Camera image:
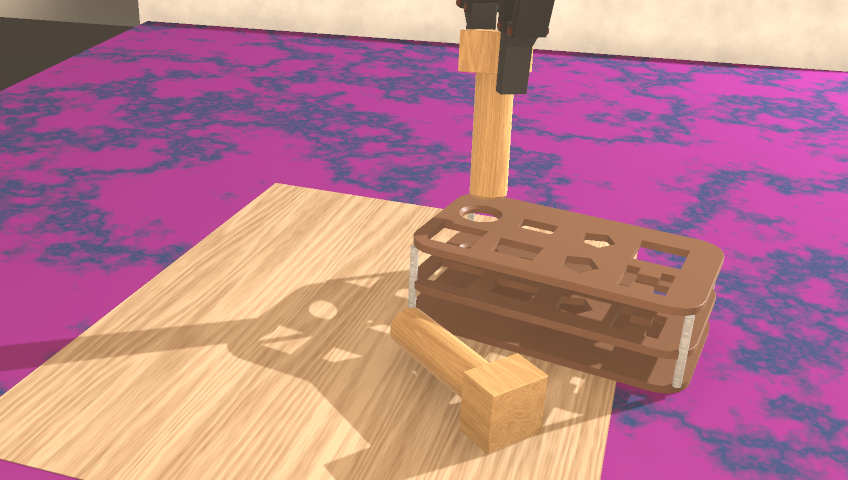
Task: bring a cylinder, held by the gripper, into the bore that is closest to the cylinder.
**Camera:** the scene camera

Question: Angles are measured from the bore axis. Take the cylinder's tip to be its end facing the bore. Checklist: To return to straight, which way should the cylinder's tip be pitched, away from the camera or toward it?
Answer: The tip should be pitched 10° away from the camera.
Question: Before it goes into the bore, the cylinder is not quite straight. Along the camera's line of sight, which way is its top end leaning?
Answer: Away from the camera
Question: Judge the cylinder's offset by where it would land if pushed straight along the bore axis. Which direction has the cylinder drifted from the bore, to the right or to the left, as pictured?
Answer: It has drifted to the right.
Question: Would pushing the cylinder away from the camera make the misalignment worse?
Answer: No
